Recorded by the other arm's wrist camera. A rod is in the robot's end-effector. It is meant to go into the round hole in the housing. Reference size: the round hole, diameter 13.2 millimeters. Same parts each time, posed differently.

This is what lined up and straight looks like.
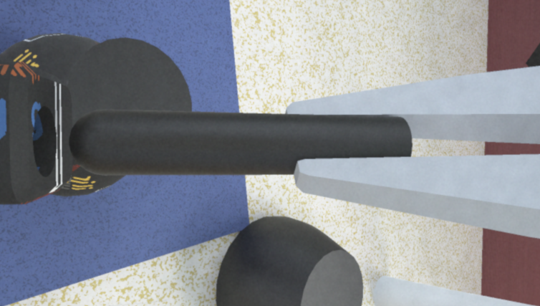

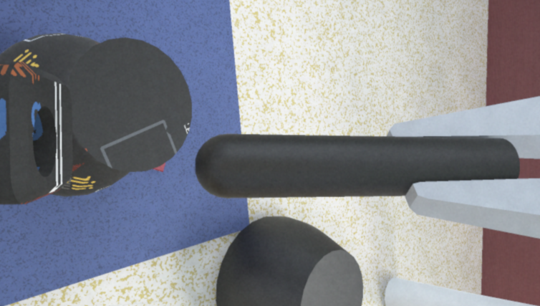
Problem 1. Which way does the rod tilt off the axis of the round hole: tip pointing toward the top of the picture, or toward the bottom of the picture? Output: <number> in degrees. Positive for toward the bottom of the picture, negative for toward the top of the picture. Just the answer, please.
0
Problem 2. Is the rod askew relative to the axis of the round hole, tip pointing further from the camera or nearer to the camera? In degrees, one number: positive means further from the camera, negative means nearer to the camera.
0
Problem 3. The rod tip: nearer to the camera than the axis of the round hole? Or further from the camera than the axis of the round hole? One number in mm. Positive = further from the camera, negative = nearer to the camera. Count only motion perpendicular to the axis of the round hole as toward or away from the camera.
-2.4
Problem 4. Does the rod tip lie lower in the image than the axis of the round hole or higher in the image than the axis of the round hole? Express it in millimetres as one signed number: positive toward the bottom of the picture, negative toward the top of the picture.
4.4
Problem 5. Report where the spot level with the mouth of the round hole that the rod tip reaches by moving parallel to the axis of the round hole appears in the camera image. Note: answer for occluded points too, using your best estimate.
[41, 165]
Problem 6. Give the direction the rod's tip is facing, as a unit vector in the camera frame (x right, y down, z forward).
[-0.98, 0.00, -0.19]

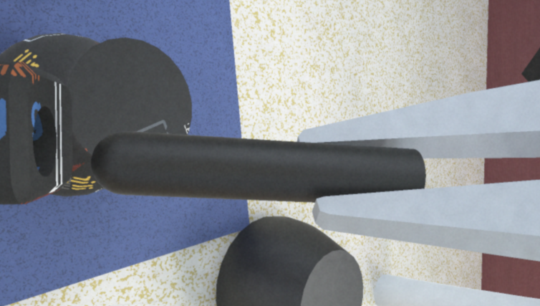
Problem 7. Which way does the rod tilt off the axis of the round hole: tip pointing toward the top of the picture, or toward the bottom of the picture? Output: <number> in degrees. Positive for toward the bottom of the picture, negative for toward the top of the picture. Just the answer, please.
-3
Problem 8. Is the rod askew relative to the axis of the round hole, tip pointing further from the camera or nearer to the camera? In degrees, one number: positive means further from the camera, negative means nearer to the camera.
2
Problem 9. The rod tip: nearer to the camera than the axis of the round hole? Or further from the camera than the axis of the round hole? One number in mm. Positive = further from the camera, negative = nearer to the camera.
2.4
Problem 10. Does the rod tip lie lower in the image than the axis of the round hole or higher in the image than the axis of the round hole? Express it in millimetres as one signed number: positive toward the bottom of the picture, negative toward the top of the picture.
3.7
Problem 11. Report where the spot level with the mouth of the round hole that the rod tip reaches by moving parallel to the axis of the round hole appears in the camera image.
[50, 161]
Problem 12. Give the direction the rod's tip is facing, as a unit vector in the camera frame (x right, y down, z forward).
[-0.99, -0.05, -0.15]

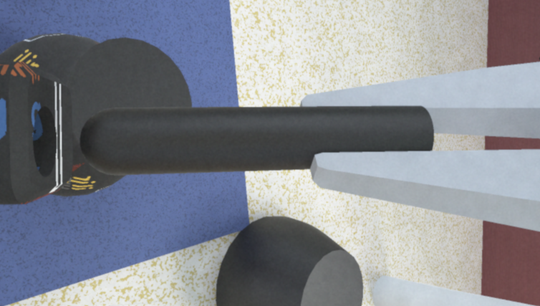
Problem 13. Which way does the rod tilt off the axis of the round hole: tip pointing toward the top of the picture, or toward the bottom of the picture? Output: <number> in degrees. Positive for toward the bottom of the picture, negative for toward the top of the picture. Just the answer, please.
2
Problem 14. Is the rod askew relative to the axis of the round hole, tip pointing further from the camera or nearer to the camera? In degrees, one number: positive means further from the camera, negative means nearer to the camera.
2
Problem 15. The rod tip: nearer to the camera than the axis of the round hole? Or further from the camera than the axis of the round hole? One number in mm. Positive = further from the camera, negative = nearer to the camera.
-2.2
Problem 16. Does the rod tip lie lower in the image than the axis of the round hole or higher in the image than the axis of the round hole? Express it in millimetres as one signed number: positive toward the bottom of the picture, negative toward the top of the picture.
0.0
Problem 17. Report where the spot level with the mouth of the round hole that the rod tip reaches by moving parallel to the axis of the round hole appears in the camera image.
[41, 141]
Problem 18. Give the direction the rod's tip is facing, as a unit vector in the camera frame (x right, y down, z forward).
[-0.99, 0.03, -0.15]

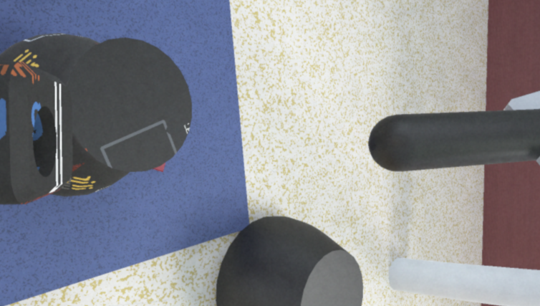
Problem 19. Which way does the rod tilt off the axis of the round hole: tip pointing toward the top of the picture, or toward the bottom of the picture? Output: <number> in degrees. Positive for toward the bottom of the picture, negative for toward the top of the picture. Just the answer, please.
4
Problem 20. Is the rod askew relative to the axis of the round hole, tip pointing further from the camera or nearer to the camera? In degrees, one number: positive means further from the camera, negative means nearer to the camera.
-7
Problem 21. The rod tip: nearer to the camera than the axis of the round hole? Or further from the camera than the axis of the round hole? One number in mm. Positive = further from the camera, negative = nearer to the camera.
0.2
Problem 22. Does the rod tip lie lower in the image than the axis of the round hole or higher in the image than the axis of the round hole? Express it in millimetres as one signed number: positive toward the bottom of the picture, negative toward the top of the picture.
-0.2
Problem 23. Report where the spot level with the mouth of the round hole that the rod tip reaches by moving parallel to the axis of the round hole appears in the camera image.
[46, 140]
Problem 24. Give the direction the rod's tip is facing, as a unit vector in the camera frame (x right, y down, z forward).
[-0.95, 0.07, -0.30]

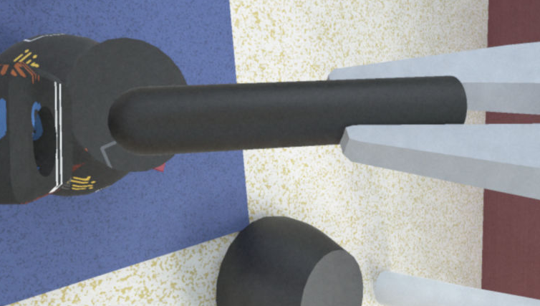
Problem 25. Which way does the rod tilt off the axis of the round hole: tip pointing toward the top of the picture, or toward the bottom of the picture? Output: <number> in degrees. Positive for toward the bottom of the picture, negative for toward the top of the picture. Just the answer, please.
4
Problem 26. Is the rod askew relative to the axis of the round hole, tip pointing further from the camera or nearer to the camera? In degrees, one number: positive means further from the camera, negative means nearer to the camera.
3
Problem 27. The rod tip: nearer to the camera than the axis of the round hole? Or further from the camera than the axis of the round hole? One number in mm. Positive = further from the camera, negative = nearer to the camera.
-4.0
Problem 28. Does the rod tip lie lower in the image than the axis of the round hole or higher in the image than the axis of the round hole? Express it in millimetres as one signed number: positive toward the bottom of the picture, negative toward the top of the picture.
-3.6
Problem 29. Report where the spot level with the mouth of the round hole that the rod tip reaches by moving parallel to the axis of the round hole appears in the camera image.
[38, 121]
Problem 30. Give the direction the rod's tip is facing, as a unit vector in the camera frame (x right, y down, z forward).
[-0.99, 0.06, -0.14]

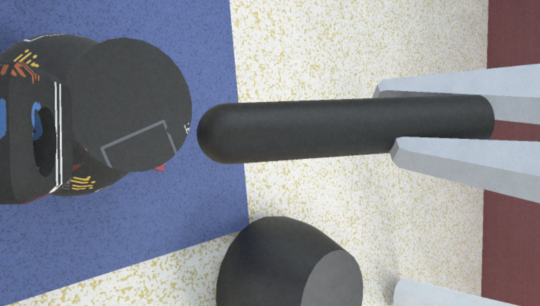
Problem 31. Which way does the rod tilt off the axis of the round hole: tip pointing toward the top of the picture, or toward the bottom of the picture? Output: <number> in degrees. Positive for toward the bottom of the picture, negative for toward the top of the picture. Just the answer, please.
4
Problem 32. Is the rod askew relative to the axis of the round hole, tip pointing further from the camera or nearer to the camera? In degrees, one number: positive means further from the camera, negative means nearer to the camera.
-4
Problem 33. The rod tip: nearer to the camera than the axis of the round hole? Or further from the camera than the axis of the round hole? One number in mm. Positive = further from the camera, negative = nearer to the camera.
1.4
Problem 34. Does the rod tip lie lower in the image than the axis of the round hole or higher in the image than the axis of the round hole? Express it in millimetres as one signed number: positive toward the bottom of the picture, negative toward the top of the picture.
-1.6
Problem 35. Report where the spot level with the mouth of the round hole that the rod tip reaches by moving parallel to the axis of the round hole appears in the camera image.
[48, 133]
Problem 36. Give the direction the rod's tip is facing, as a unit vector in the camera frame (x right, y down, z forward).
[-0.96, 0.07, -0.25]
